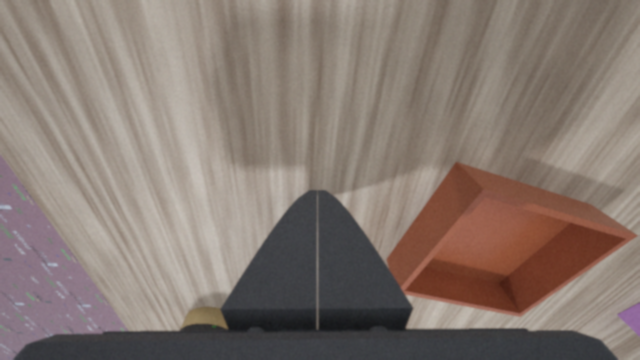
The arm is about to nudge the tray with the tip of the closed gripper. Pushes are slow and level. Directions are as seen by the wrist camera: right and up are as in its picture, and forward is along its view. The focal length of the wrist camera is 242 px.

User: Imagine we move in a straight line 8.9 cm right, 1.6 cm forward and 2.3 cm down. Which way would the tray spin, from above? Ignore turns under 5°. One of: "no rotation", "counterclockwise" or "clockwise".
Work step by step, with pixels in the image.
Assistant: The push goes from [317, 196] to [448, 228].
In the image, it goes mostly right.
The center of mass is at [488, 244]. Projected to the push's height, it's at [484, 239].
The push's line passes through the center of mass.
Pushing right, through the center of mass, slides it with almost no turn.
Answer: no rotation

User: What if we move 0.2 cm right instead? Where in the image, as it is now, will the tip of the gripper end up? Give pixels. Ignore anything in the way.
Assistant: [320, 196]
